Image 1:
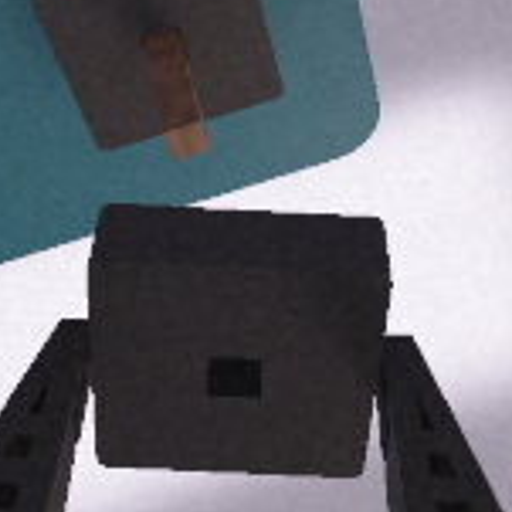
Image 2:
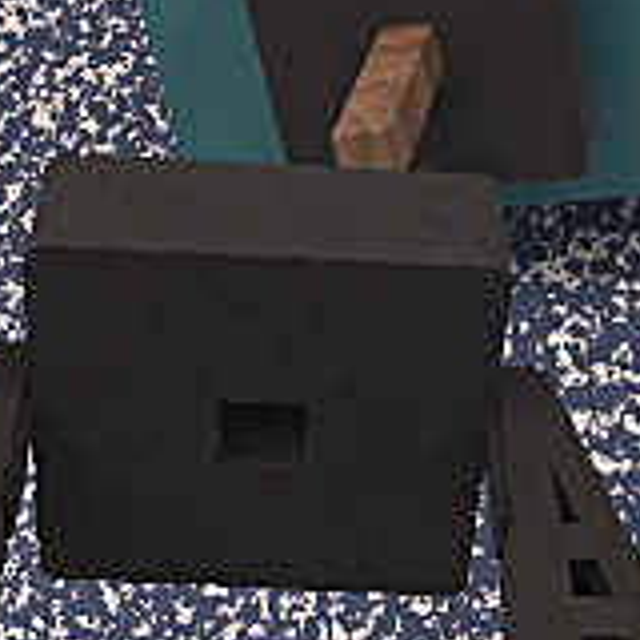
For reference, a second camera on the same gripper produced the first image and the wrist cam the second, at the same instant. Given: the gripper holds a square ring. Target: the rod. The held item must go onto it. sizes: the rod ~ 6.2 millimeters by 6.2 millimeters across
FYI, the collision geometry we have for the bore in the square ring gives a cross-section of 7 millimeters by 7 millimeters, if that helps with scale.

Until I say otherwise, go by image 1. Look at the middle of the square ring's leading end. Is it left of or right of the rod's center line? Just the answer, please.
right
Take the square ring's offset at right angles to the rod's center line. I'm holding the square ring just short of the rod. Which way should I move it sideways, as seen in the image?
Left.
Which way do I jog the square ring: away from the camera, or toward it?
toward
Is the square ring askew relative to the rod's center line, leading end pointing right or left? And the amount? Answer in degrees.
right, 11°
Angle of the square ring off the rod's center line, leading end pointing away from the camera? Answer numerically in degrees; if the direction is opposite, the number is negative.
+9
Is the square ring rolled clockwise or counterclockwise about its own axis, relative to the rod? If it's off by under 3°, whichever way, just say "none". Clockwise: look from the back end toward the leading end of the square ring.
clockwise
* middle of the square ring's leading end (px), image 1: (237, 315)
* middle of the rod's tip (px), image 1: (186, 141)
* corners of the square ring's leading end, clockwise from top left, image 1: (99, 200), (386, 215), (357, 415), (107, 403)
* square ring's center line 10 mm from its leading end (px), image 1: (235, 367)
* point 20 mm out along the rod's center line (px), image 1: (207, 228)
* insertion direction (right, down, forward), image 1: [-0.20, -0.65, 0.73]
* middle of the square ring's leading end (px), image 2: (265, 335)
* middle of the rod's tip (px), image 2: (366, 160)
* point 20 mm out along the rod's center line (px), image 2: (324, 263)
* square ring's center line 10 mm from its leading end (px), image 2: (261, 418)
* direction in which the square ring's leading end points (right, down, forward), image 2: [0.01, -0.57, 0.82]
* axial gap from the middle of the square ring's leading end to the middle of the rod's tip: 35.5 mm
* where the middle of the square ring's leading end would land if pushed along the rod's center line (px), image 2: (350, 139)
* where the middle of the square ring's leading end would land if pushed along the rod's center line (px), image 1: (198, 151)
